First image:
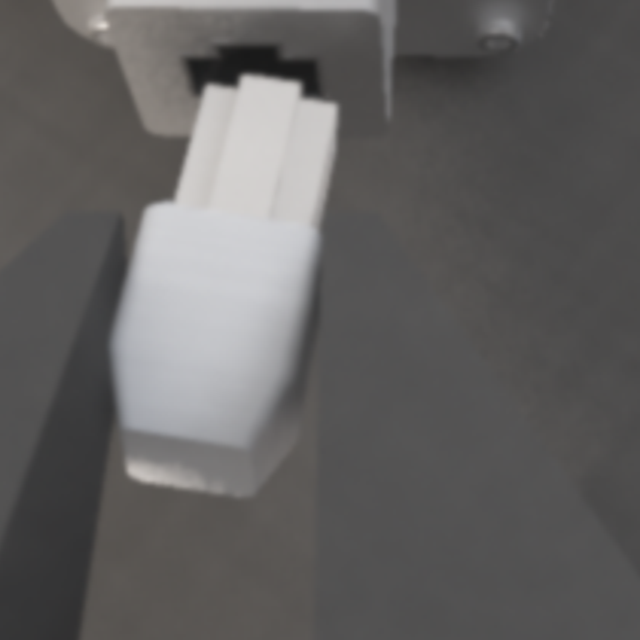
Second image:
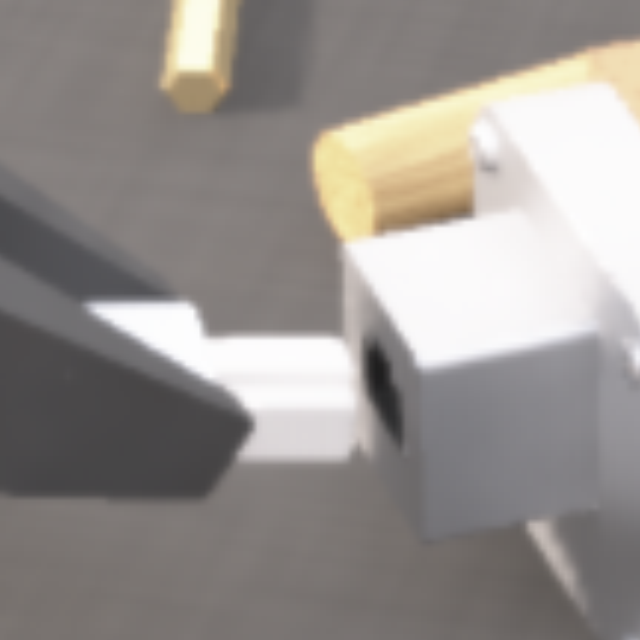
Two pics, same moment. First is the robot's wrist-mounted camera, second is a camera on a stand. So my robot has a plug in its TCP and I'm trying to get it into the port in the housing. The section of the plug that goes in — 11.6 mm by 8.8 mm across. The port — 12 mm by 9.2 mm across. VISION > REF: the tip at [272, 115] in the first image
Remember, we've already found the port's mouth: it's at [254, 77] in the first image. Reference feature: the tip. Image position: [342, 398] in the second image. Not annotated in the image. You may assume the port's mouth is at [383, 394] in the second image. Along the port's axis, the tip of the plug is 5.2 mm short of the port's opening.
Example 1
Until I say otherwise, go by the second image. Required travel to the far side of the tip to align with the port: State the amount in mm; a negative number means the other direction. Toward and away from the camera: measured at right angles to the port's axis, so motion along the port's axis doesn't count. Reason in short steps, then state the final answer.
The second image: tip at [342, 398], port at [383, 394]
The first image: tip at [272, 115], port at [254, 77]
Let g be the gap along the axis, d the offset away from the second image's camera, and s the offset downward in the second image
s ≈ -0.5 mm
In the second image it looks 4.2 mm out along the axis: 0.97 g + 0.26 d = 4.2
In the first image it looks 1.9 mm across the axis (right is positive): -0.71 d + 0.7 s = 1.9
Solving: g = 5.2 mm, d = -3.2 mm
Answer: 3.2

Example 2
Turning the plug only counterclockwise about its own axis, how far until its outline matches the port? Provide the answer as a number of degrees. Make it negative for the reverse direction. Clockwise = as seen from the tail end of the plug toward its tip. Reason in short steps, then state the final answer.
Across its tip, its midline runs from [337, 433] to [347, 363]
Matched to the port, that would run from [337, 434] to [346, 361]
So it's rolled about 4° clockwise
Answer: 4

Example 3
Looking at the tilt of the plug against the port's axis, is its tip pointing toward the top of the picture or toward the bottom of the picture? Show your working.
Tip at [342, 398]
10 mm back along its center line: [246, 399]
If it were straight, that would be at [249, 417]
The difference has a component of 18.1 px toward the top of the picture
At about 9.93 px/mm, that's 18.1 / 9.93 = 1.8 mm
Its tail end leans asin(1.8 / 10) = 10° that way, so its tip points toward the bottom of the picture
Answer: down

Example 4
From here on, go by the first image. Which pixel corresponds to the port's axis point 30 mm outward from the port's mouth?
[227, 385]

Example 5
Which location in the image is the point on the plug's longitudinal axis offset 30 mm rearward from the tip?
[200, 414]

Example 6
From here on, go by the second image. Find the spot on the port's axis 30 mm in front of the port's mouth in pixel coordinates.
[103, 451]

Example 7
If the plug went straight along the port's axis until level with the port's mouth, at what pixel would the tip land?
[389, 388]

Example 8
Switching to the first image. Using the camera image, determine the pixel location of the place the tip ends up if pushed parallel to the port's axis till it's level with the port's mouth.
[276, 65]
